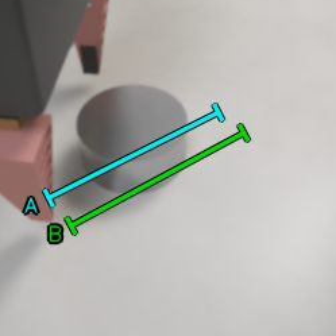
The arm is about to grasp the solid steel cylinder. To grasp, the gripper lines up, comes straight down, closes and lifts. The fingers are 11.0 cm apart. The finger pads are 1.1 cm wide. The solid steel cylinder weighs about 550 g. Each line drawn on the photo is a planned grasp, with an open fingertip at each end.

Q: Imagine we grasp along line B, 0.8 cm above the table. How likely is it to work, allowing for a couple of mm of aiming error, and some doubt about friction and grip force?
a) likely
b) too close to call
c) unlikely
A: c
